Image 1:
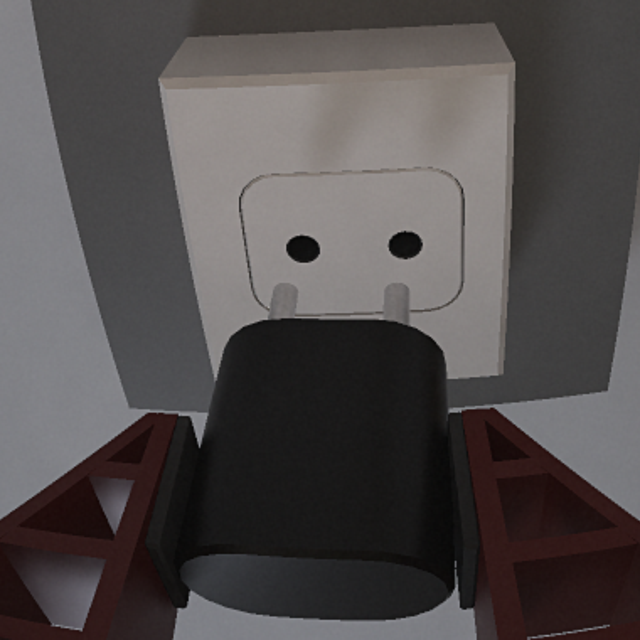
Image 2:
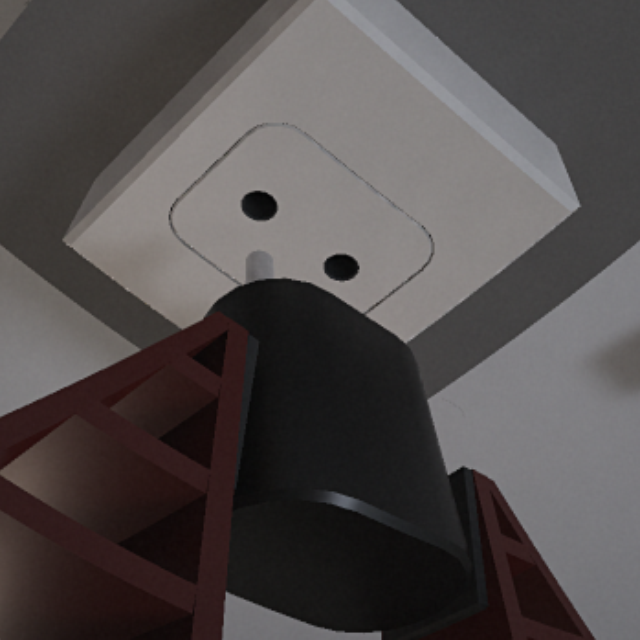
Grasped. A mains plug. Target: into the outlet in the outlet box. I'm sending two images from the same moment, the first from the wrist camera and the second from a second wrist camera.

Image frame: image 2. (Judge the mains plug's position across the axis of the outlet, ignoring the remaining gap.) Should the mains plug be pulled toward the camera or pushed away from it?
pulled
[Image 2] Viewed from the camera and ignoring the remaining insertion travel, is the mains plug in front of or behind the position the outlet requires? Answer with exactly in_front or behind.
behind
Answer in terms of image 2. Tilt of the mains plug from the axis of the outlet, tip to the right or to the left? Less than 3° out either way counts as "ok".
Left
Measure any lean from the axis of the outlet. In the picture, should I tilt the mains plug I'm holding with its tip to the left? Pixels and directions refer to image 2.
No
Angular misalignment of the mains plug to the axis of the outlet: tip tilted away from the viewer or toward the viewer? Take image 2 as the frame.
Away
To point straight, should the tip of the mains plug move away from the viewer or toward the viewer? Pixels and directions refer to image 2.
toward
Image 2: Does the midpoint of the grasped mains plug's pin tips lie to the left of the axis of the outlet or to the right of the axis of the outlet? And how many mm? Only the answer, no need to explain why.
2 mm right
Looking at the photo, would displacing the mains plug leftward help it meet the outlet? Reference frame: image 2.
Yes
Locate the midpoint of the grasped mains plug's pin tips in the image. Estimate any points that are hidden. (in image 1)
[341, 290]
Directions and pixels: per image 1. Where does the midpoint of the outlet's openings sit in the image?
[354, 247]
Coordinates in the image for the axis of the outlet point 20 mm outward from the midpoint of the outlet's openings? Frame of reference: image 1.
[352, 314]
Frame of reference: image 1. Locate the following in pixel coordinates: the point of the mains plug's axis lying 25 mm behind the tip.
[330, 404]
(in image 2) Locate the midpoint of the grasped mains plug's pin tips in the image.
[304, 291]
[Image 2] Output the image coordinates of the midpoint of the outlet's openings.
[300, 237]
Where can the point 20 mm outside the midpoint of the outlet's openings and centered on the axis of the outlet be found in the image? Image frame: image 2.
[291, 311]
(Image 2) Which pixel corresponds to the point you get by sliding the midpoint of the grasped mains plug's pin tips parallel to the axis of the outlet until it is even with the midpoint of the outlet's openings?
[309, 244]
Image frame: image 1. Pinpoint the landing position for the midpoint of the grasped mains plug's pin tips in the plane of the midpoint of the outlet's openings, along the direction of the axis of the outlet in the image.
[343, 248]
